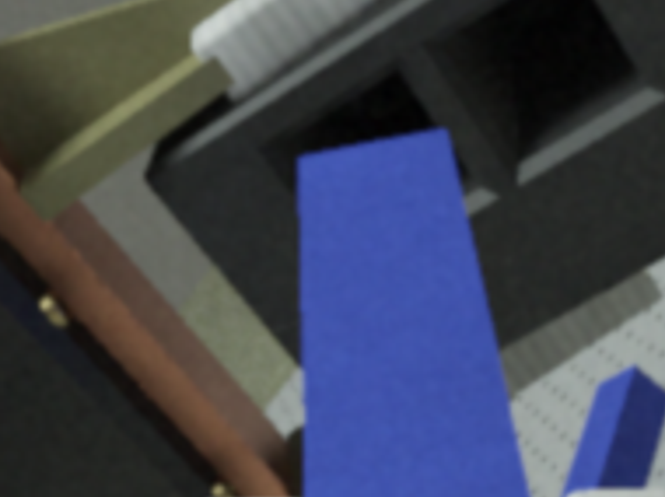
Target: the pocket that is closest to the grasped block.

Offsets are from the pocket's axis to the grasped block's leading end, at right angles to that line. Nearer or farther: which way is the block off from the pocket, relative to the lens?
Nearer

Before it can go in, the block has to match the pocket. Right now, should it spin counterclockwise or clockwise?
counterclockwise

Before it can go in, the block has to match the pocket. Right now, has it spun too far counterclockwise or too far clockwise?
clockwise

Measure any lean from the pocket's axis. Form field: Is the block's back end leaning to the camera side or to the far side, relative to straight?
The back end leans 2° to the camera side.

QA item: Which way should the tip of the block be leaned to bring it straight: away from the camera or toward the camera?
The tip should be leaned 2° toward the camera.

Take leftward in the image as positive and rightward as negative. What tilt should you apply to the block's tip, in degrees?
-5°

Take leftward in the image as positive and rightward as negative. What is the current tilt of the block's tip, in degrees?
5°

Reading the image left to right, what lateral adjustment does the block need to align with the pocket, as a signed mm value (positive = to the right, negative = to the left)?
-1 mm
